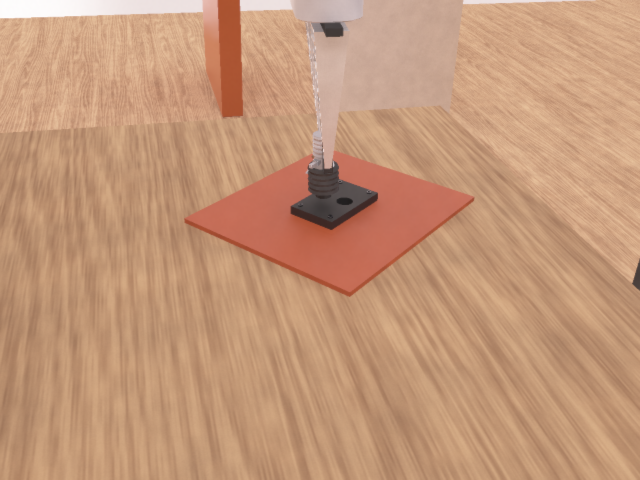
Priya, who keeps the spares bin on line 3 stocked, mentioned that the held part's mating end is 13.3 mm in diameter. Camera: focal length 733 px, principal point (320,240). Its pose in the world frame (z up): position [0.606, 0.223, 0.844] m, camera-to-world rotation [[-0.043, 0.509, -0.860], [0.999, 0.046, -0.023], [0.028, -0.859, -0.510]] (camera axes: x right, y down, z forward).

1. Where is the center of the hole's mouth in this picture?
(344,201)
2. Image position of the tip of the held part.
(323,195)
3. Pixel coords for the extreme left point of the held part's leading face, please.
(315,195)
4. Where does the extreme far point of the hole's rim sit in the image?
(344,197)
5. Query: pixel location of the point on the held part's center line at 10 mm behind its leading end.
(323,184)
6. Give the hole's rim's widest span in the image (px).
17
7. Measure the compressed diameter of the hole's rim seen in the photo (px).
8
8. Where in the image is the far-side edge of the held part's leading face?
(323,192)
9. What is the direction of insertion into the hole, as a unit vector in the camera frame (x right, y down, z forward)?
[-0.03, 0.86, 0.51]
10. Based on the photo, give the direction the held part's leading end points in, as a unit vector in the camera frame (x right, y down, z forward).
[0.01, 0.86, 0.51]
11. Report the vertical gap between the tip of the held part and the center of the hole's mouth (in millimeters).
4.9
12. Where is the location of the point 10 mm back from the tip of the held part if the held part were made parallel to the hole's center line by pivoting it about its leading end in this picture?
(324,184)
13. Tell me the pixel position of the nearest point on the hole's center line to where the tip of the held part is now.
(344,195)
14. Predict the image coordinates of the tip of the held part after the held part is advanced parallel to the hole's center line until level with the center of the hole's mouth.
(323,200)
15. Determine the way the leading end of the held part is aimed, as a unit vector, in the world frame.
[0.00, 0.04, -1.00]
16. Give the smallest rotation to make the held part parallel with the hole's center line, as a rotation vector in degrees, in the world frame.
[-2, 0, 0]
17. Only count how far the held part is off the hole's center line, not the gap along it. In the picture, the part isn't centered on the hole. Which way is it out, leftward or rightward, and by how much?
Leftward, 17.1 mm
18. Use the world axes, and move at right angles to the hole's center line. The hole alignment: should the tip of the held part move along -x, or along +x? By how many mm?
1.1 mm -x
